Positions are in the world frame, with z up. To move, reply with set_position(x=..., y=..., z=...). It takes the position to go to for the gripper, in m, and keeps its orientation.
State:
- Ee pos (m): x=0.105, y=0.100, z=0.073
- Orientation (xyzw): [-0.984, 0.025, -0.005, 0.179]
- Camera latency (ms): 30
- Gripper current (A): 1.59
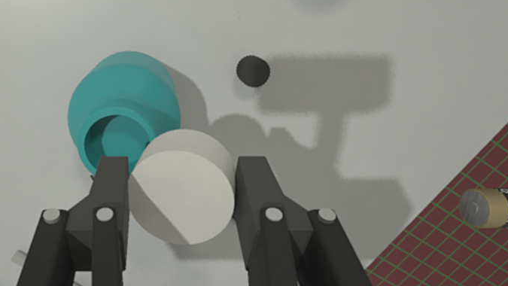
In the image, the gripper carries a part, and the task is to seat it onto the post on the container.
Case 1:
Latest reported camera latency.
30 ms
